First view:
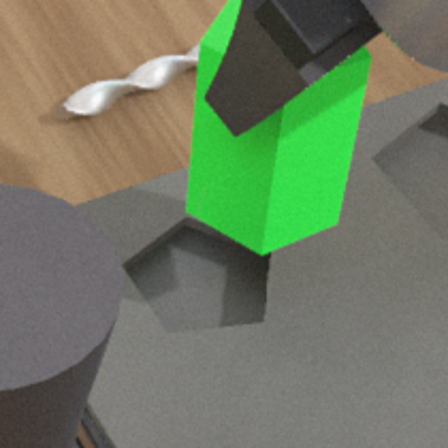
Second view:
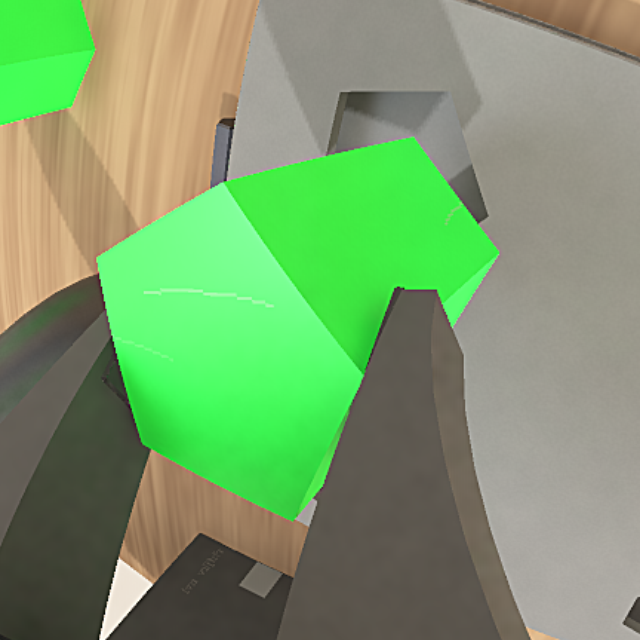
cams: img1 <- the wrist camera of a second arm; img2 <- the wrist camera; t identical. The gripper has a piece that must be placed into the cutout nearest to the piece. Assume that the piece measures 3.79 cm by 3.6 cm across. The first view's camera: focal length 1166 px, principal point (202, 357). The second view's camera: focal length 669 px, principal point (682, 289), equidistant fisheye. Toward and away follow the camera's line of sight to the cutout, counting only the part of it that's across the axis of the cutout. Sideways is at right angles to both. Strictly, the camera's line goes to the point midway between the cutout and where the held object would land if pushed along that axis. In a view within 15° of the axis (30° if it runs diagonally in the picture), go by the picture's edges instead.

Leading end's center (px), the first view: (261, 201)
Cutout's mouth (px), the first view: (202, 276)
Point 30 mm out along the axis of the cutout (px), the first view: (212, 197)
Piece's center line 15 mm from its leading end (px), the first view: (268, 154)
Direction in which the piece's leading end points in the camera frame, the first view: [-0.07, 0.67, 0.74]
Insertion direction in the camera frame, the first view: [-0.09, 0.59, 0.80]
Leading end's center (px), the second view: (388, 252)
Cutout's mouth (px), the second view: (395, 177)
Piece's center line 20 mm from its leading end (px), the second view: (330, 286)
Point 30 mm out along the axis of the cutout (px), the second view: (311, 217)
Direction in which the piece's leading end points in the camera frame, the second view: [0.02, -0.29, 0.96]
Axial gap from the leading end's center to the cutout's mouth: 25.0 mm
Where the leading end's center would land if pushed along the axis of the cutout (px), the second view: (447, 213)
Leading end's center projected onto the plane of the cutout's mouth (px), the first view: (249, 266)
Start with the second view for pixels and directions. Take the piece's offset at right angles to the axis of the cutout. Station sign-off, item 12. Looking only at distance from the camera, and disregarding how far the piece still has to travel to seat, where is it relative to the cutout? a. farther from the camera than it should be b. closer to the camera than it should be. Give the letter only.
b
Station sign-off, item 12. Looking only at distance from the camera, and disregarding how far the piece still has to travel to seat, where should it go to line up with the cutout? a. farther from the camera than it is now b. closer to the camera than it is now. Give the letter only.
a
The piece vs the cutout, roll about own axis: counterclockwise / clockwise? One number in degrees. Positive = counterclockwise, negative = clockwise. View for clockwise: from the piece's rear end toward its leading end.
22
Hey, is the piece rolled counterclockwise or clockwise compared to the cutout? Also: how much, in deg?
22° counterclockwise
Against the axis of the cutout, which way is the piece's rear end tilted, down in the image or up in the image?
Up
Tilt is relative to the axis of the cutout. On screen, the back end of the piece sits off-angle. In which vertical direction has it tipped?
Up
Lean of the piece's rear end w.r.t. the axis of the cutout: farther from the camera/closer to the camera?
Closer
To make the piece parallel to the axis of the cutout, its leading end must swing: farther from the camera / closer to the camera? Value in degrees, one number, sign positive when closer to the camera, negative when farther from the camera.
6
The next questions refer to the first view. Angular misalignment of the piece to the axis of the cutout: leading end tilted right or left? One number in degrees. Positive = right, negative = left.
1
